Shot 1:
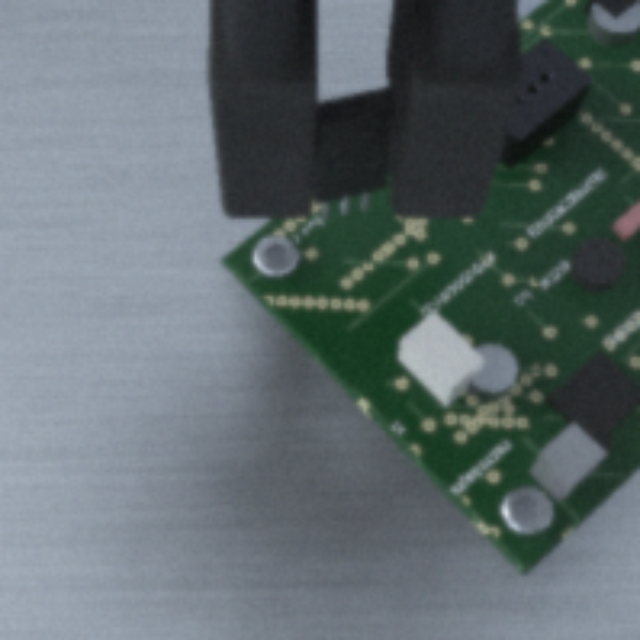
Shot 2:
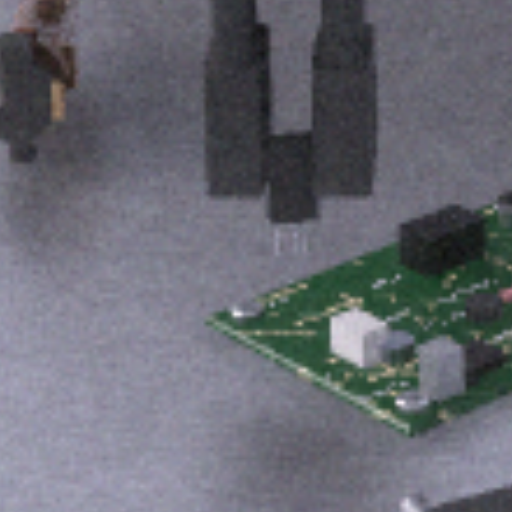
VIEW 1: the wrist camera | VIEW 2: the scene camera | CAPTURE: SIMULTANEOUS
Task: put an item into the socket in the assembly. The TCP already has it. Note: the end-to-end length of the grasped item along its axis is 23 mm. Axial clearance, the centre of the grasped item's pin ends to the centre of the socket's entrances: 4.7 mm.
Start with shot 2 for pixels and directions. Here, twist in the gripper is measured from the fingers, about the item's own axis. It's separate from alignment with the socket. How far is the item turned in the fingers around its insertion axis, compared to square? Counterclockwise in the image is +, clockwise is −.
15°

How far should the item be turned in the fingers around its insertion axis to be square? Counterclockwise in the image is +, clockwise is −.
-15°

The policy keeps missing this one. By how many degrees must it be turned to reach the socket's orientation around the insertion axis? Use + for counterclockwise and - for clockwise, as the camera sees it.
26°

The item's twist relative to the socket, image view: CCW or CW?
CW

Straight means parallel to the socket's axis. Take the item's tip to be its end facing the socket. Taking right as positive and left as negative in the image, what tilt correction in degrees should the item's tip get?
2°

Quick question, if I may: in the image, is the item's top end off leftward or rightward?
It is off 2° rightward.

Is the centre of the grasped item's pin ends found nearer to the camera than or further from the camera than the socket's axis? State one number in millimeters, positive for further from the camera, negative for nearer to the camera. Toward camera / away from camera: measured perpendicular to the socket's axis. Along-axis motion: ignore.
-19.0

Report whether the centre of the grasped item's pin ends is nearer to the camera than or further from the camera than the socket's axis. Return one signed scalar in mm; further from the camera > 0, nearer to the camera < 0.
-19.0

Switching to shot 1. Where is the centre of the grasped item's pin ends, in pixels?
(344, 212)

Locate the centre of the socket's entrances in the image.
(532, 88)

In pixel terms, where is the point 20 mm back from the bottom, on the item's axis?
(353, 120)

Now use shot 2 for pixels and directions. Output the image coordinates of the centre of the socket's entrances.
(441, 222)

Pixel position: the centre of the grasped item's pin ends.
(294, 252)

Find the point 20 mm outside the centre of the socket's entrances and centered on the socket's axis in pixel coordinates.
(436, 123)

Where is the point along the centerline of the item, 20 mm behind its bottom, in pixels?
(291, 149)

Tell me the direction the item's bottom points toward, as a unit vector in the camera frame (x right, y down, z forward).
[0.00, 0.93, 0.37]

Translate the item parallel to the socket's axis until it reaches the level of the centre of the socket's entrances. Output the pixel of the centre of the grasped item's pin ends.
(296, 276)

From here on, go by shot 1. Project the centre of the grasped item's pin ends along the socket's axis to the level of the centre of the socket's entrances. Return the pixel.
(344, 230)
